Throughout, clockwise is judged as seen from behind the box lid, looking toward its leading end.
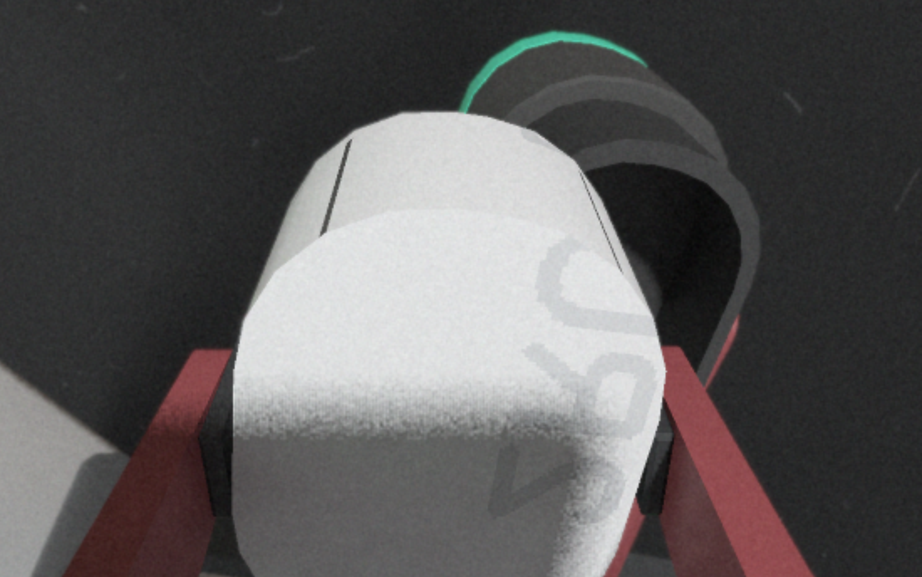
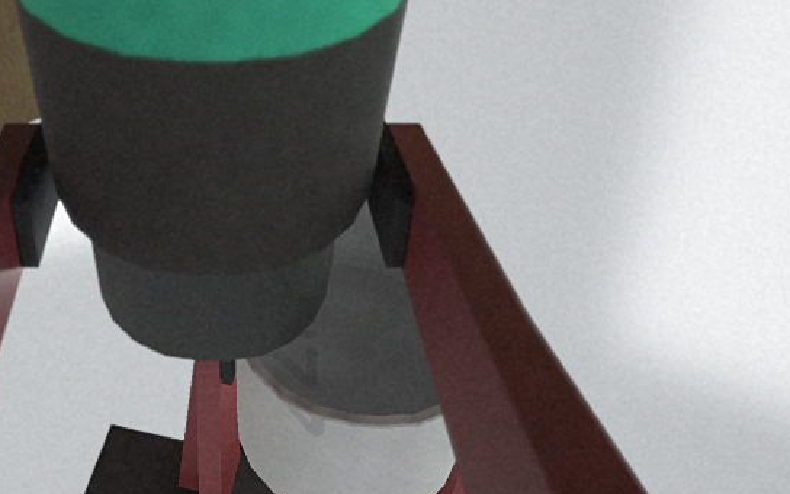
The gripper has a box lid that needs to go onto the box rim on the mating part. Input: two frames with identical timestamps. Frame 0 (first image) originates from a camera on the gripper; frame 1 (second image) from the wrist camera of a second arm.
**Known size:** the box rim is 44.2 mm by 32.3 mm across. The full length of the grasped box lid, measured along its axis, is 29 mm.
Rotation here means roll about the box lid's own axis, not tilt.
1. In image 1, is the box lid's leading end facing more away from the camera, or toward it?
away

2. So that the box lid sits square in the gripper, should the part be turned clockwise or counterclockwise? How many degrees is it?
counterclockwise, 8.2°

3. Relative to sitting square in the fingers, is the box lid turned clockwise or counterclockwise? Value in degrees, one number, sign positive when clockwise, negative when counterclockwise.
+8.2
